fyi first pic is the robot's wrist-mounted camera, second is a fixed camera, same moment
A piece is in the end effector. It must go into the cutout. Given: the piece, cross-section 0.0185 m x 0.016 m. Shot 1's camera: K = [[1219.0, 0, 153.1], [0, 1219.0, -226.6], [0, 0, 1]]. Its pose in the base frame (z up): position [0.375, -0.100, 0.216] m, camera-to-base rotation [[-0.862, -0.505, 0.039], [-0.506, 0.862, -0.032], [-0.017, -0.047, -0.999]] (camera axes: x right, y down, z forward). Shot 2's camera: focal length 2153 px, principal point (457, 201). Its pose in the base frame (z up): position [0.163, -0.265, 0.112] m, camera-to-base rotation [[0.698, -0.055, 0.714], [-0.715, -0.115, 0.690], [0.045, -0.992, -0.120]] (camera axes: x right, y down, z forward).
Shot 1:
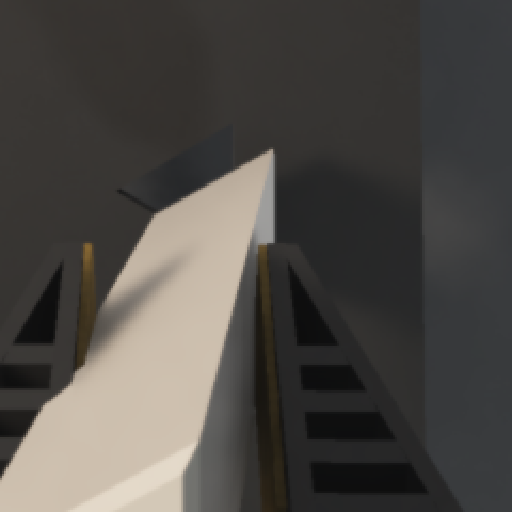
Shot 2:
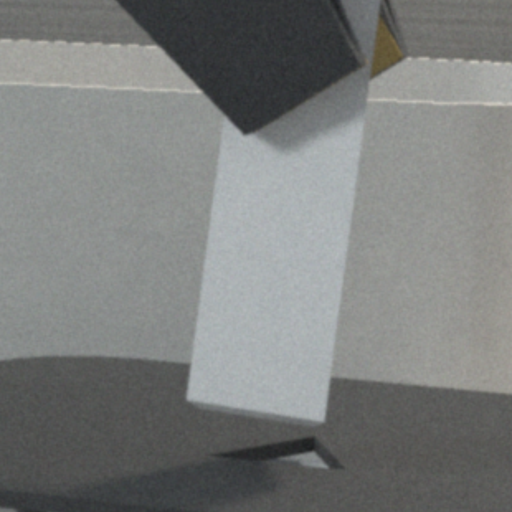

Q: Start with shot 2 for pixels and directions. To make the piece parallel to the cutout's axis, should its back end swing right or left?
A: Left
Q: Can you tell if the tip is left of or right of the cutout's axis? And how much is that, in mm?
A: Left, 3 mm
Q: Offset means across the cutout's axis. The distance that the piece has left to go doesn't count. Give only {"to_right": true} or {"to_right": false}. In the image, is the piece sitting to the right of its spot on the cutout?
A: {"to_right": false}
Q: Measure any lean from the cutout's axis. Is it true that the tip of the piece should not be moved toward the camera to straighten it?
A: Yes
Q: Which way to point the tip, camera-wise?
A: Away from the camera.
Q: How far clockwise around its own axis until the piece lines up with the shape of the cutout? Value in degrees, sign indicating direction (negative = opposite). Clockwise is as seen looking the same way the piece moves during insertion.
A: 0
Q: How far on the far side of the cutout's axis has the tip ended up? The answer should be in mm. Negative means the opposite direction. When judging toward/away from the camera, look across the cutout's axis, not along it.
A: -5
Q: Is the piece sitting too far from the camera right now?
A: No
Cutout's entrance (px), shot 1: (194, 191)
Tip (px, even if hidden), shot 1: (234, 216)
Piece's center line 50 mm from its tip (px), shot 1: (190, 351)
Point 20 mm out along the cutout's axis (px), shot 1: (196, 239)
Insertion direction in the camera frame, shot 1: [0.02, 0.05, 1.00]
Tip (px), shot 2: (267, 414)
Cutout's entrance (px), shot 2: (289, 453)
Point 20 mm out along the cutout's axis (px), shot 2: (294, 303)
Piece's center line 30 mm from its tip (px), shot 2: (297, 184)
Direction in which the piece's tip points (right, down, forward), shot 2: [-0.13, 0.99, 0.01]
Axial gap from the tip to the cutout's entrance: 6 mm
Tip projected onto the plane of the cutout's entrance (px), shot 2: (265, 461)
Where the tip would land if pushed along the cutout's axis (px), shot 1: (232, 202)
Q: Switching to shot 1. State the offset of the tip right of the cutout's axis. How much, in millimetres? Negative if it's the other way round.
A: +5
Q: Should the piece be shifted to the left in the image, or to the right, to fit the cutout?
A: It should be shifted to the left.
